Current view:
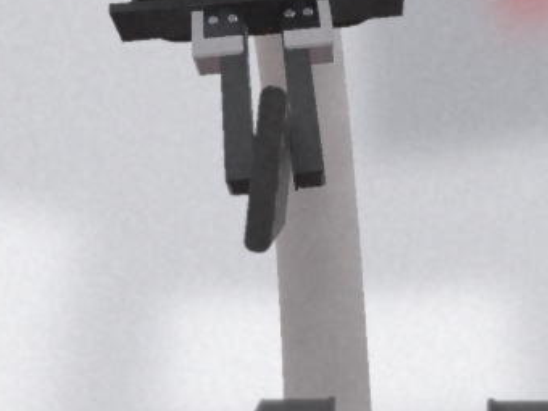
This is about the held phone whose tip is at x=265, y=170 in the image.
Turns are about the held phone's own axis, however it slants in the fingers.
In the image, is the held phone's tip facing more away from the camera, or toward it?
toward
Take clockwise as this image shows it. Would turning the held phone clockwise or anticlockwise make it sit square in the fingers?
anticlockwise
